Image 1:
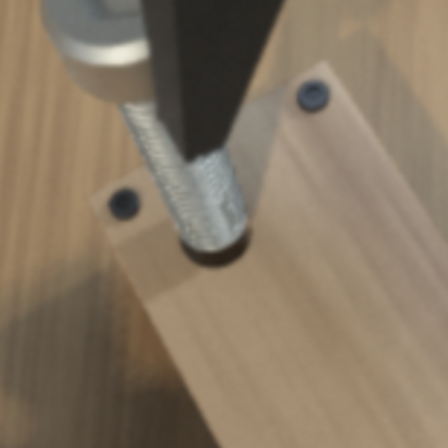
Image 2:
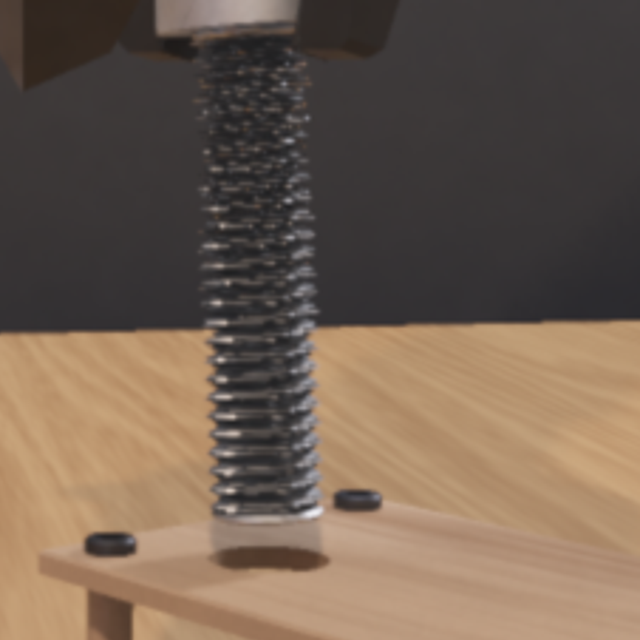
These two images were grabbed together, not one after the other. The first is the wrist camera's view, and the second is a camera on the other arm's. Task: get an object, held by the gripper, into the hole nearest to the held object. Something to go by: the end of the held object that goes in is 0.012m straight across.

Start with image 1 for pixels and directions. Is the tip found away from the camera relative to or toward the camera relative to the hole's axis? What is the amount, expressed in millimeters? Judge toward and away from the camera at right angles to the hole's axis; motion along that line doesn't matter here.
Away, 1 mm

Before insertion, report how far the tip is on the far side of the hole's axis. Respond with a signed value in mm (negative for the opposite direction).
1

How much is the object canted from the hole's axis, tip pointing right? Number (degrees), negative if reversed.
1

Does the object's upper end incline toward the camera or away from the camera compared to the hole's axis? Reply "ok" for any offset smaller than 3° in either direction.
Away
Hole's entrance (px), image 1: (215, 233)
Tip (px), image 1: (211, 218)
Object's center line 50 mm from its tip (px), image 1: (139, 32)
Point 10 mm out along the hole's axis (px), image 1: (207, 210)
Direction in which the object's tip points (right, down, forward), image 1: [0.22, 0.26, 0.94]
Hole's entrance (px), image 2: (269, 559)
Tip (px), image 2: (267, 517)
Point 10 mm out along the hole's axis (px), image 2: (270, 464)
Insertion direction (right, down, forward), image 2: [0.02, 0.98, 0.18]
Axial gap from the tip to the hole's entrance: 4 mm
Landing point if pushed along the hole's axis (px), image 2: (266, 557)
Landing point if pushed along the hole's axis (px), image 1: (215, 228)

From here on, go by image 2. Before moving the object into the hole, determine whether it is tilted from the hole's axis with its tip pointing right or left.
Right

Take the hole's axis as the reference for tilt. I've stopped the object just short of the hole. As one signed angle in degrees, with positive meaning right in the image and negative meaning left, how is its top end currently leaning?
-3°
